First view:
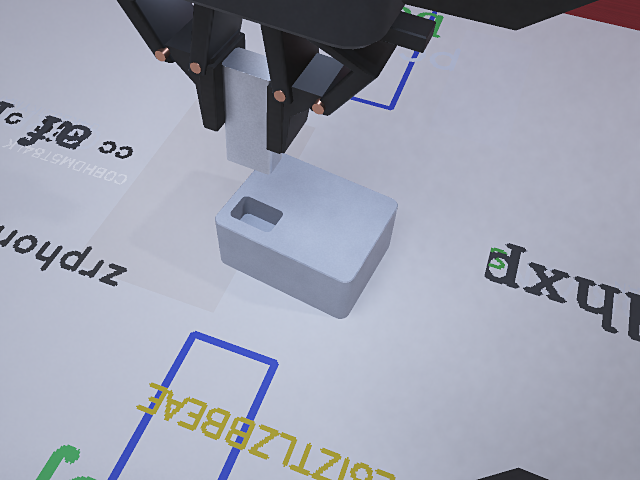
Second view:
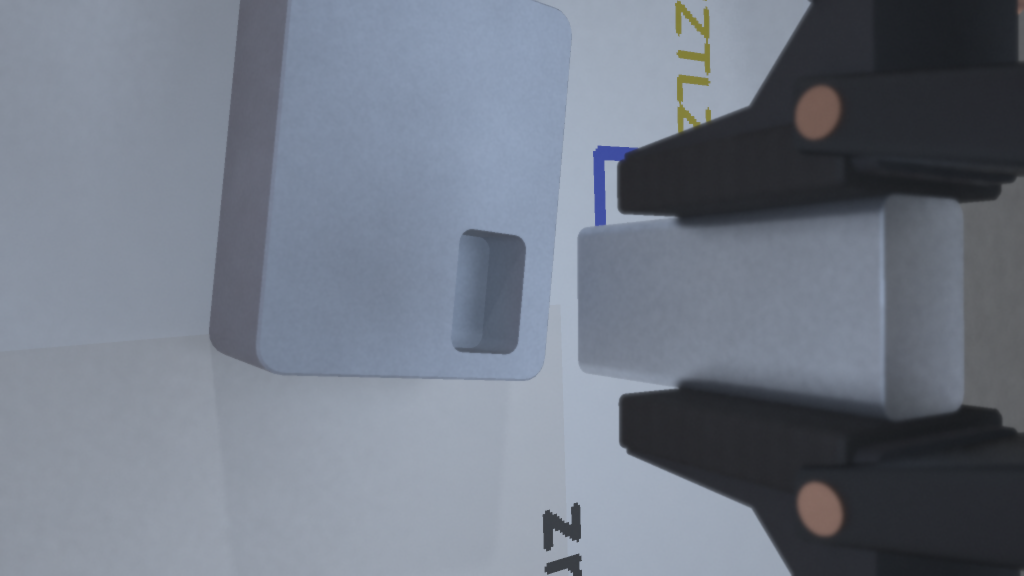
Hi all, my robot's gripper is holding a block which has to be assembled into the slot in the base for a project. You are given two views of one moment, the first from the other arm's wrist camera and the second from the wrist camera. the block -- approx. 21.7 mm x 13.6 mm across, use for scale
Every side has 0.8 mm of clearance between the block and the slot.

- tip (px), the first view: (254, 157)
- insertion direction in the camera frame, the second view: [-0.55, -0.03, 0.83]
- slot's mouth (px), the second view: (489, 292)
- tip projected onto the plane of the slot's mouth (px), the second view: (484, 292)
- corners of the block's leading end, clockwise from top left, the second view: (576, 226), (648, 229), (649, 368), (577, 374)
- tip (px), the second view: (613, 299)
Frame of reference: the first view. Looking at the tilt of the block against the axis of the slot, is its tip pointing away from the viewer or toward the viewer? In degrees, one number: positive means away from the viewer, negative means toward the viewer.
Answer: -1
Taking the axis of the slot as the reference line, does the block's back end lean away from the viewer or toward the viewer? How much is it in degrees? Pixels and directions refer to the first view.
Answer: away, 1°
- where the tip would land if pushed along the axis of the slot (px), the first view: (257, 212)
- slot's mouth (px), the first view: (256, 213)
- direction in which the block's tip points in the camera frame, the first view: [-0.08, 0.63, 0.78]
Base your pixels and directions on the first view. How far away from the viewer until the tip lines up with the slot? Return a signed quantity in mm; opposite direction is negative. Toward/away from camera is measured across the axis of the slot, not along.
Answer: -1.0
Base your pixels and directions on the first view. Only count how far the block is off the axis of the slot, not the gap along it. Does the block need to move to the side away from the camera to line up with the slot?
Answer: No
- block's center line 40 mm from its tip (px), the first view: (253, 83)
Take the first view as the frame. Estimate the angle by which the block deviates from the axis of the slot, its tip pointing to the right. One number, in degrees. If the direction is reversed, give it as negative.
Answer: -2
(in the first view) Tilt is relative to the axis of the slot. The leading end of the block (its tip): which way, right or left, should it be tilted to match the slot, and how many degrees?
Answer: Right, 2°
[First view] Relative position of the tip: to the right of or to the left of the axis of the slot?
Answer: right
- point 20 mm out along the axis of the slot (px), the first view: (254, 186)
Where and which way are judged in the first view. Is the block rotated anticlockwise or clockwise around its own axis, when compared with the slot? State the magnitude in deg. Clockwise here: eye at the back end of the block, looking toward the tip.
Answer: anticlockwise, 5°
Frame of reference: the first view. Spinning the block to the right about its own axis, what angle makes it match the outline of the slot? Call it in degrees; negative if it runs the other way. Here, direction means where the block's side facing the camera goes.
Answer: -5
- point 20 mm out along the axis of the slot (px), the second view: (551, 296)
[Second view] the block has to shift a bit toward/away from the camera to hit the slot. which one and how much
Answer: away, 1.2 mm
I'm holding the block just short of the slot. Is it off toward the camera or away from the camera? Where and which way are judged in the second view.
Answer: It's off toward the camera.
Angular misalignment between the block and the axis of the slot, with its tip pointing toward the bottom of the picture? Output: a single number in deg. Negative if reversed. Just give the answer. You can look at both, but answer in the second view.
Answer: 1
